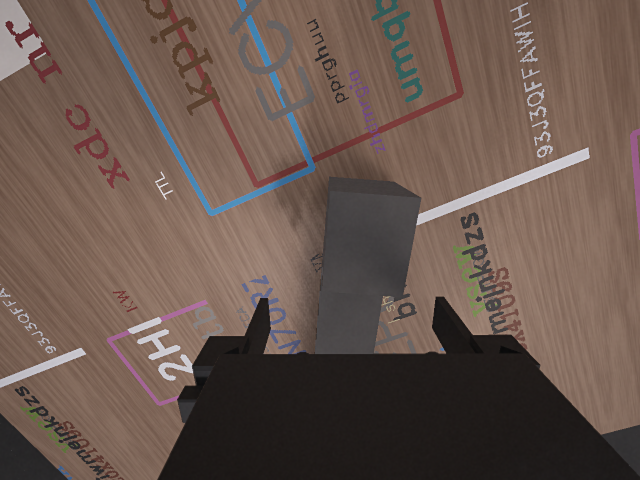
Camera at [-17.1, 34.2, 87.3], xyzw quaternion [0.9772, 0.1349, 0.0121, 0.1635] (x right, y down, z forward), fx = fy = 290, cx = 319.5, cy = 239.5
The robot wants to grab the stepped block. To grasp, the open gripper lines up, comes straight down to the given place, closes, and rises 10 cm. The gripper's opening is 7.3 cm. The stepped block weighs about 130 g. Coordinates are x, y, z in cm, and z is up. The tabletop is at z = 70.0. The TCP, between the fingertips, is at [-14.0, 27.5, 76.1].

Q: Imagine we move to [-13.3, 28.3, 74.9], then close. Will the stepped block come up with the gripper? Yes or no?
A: Yes

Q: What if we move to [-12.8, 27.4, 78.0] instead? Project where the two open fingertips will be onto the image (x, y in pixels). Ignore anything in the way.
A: [290, 349] and [478, 348]

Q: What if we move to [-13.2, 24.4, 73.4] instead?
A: [280, 335] and [408, 334]
